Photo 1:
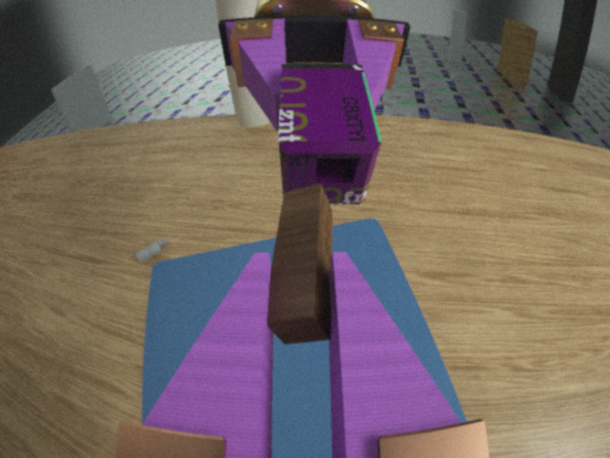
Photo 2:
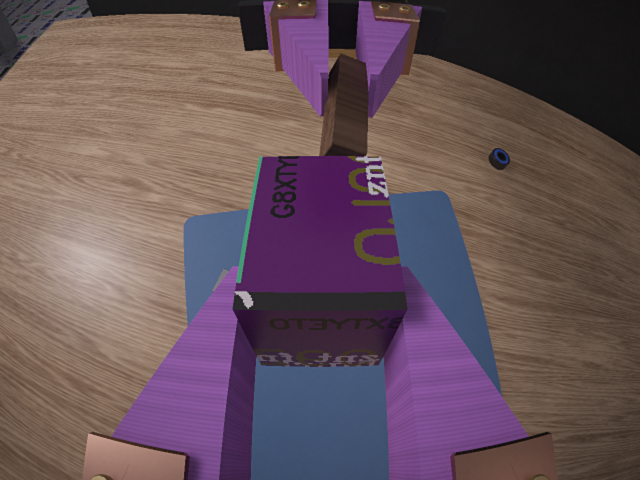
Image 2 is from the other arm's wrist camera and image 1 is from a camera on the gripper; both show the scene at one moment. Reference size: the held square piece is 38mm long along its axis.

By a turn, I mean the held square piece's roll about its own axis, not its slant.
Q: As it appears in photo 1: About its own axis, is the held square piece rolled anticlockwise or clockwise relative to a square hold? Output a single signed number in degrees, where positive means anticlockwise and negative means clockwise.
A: 21

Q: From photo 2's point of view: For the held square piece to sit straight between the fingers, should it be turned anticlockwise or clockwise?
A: Anticlockwise

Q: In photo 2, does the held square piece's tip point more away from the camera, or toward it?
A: Toward

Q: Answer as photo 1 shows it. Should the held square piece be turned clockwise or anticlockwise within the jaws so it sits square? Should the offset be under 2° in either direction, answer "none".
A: Clockwise
